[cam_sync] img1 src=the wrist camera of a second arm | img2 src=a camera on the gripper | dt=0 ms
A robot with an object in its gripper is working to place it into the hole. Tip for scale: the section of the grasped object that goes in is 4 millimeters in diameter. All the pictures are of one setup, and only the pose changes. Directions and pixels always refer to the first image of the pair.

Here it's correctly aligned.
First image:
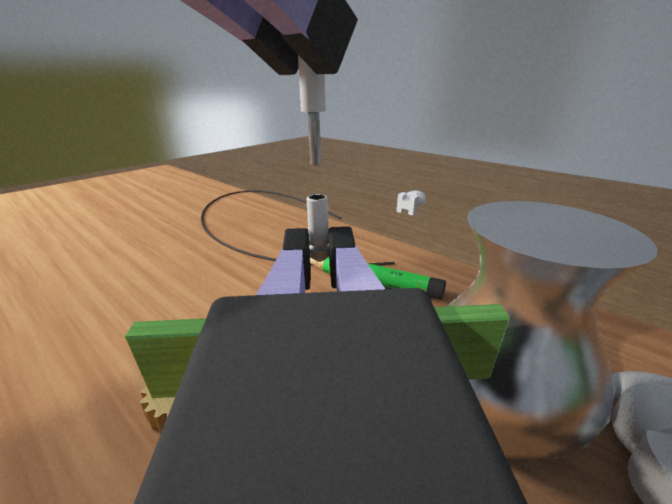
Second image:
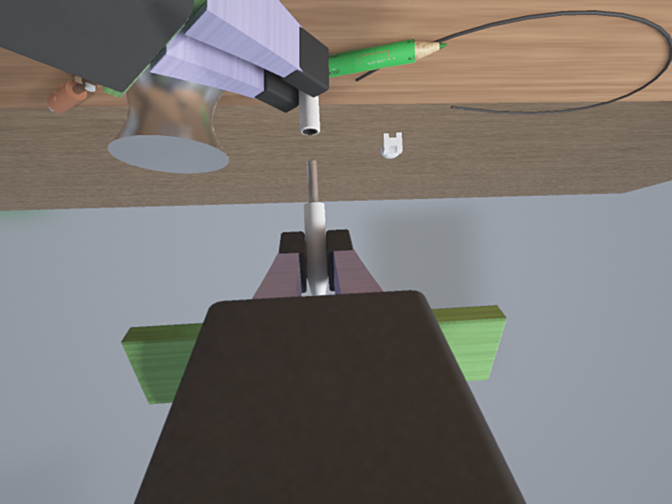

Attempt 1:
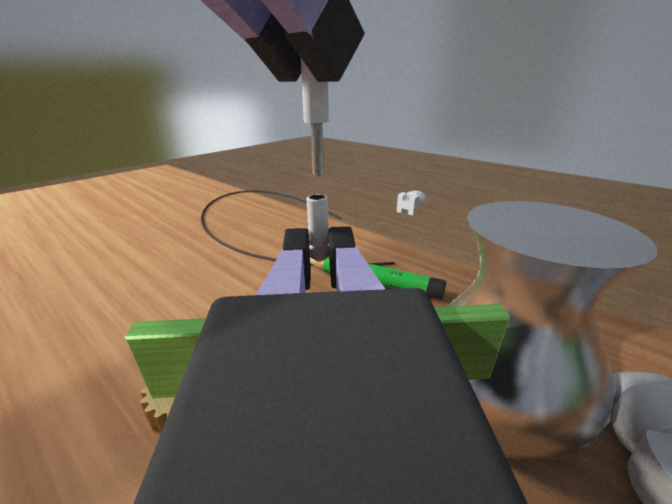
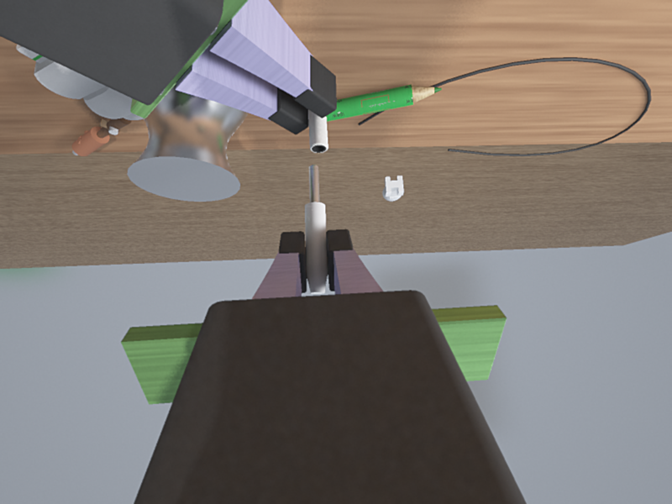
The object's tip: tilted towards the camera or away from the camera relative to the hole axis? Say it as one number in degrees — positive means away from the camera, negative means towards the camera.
1
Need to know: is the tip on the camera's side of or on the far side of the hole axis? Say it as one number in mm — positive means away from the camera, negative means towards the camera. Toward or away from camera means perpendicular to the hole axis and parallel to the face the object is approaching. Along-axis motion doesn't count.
-3.1

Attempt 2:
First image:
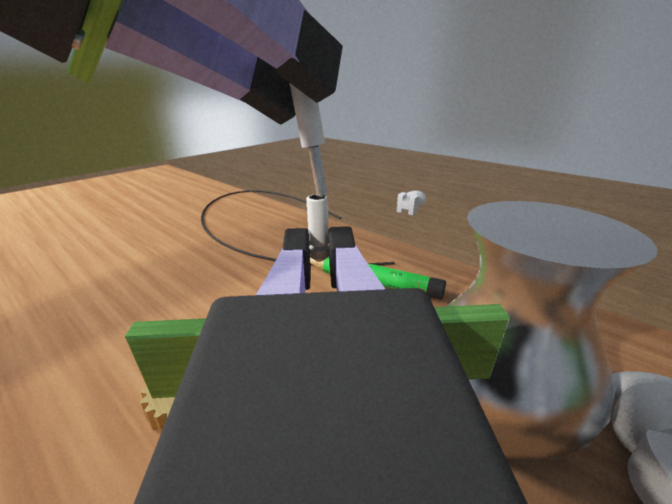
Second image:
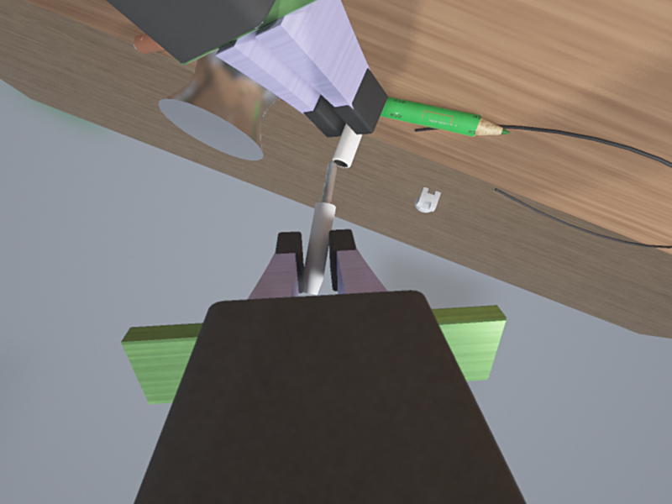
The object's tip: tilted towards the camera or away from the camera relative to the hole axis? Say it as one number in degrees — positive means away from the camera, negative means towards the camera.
-7
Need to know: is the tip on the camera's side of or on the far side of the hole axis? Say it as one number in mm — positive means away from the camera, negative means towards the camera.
-2.4
